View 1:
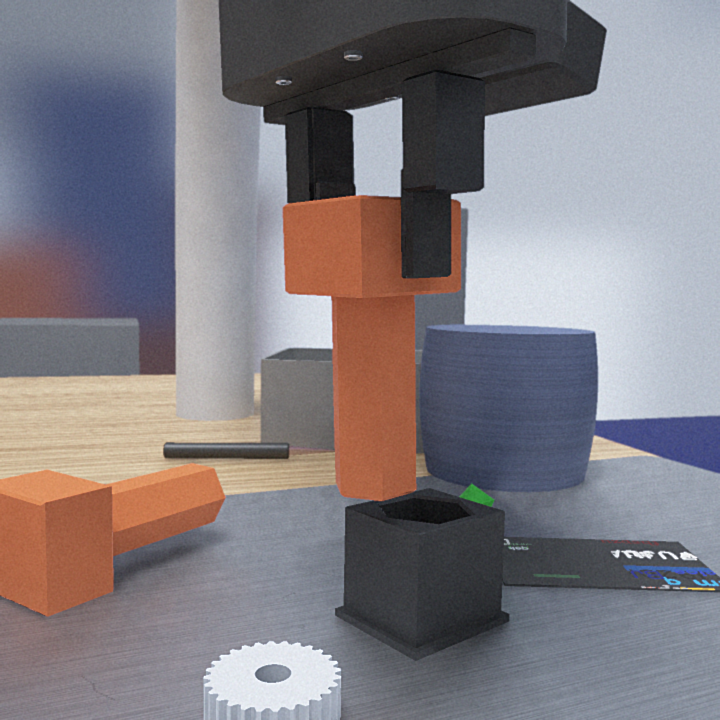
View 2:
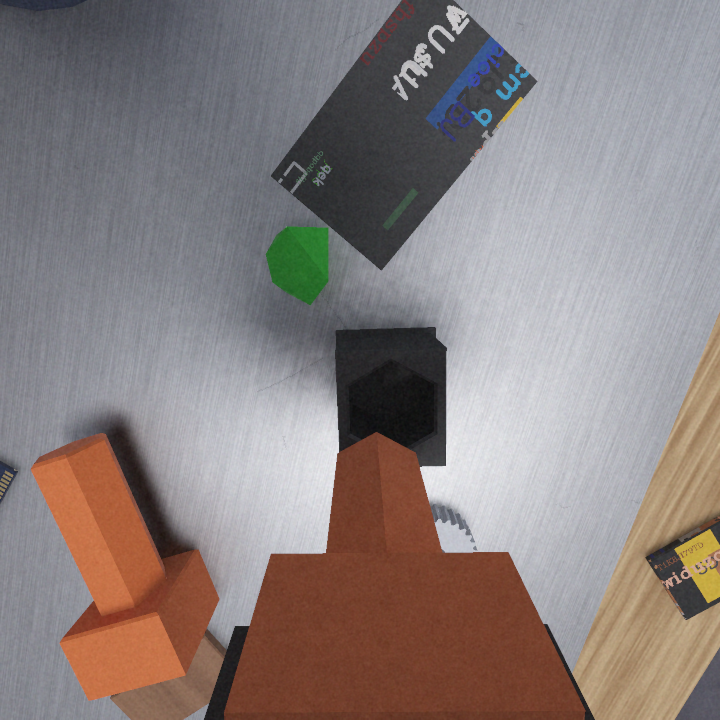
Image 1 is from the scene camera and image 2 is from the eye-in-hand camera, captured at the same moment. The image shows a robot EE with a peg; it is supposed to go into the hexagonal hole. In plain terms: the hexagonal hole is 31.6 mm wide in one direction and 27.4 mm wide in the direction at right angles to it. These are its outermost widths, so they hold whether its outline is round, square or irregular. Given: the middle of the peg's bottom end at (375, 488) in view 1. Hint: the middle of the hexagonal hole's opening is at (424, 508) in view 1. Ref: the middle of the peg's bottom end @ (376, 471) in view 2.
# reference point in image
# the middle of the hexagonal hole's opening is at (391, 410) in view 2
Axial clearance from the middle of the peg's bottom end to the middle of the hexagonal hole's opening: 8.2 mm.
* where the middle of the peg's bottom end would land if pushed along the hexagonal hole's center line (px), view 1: (374, 513)
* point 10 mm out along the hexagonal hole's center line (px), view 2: (393, 420)
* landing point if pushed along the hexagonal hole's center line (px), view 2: (375, 461)
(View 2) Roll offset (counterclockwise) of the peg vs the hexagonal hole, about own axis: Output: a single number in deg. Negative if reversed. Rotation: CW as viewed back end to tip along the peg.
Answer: -1
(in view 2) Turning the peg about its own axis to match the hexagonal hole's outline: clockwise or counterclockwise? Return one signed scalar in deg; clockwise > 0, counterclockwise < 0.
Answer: -1
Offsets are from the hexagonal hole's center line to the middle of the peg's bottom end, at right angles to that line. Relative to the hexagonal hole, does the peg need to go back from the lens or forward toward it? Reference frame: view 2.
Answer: Forward toward the lens, 16.7 mm.
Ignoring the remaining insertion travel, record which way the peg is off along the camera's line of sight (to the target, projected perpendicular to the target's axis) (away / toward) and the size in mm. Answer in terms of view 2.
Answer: Away, 16.7 mm
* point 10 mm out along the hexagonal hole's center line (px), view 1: (425, 478)
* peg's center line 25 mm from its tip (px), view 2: (379, 518)
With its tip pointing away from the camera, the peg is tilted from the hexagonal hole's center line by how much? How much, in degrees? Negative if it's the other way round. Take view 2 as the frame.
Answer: -3
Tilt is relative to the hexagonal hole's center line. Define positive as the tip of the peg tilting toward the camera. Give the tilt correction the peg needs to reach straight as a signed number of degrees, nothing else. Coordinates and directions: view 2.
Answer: -3
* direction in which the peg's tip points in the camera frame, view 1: [0.02, 0.99, 0.14]
